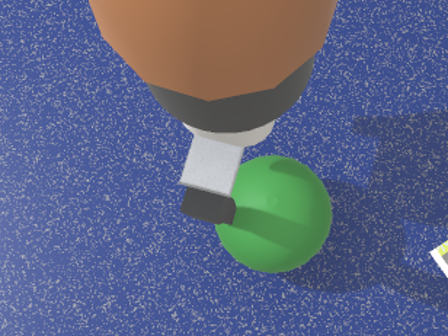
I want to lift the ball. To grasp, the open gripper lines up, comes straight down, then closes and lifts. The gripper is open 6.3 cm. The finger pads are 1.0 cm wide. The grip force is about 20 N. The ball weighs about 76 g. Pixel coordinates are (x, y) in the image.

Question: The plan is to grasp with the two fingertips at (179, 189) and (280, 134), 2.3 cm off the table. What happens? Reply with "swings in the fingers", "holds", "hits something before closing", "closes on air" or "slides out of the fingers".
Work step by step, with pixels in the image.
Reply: Way in: clear.
Between the pads: nothing. They close 0.2 cm to the side of it.
Answer: closes on air
